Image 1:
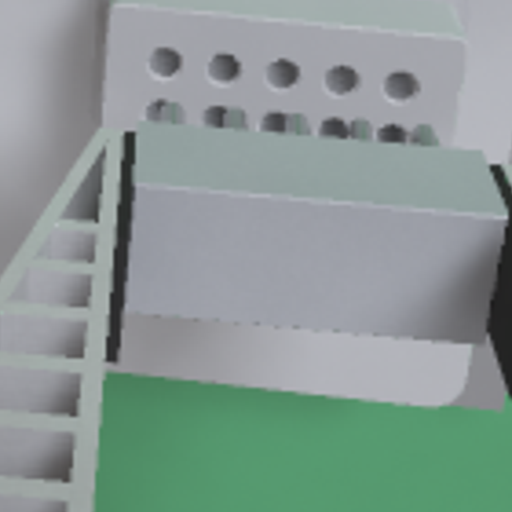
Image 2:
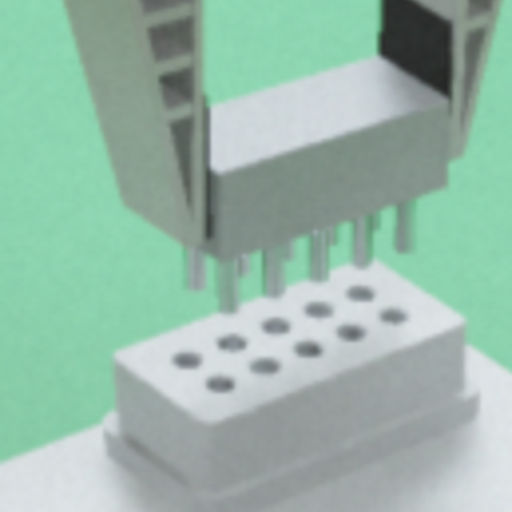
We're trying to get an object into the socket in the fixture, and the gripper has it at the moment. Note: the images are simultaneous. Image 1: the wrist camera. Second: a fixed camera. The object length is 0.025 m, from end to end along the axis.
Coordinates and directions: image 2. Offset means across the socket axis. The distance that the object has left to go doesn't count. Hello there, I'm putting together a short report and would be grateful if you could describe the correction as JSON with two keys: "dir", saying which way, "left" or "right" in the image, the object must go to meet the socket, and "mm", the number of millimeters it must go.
{"dir": "left", "mm": 2}

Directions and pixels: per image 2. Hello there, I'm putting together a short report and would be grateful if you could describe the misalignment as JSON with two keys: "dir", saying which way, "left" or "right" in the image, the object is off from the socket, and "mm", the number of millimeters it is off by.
{"dir": "right", "mm": 2}
